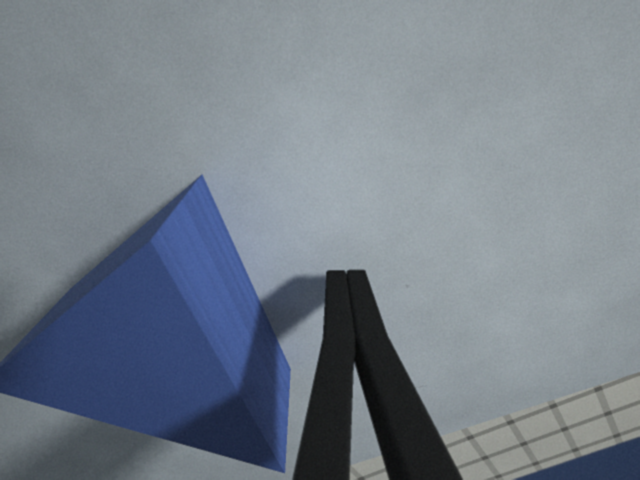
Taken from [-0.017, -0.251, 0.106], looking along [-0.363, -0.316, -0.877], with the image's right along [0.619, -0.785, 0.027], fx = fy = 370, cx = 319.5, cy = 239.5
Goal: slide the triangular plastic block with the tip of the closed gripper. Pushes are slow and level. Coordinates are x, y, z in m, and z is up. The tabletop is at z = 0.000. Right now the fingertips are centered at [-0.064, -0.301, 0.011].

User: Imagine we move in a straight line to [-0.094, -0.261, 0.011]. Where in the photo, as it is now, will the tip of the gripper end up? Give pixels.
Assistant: [184, 283]

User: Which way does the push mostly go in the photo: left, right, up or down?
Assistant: left

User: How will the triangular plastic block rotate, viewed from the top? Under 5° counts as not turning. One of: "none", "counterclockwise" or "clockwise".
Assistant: counterclockwise

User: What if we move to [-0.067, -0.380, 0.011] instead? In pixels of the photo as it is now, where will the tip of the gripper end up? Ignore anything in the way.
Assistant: [496, 391]
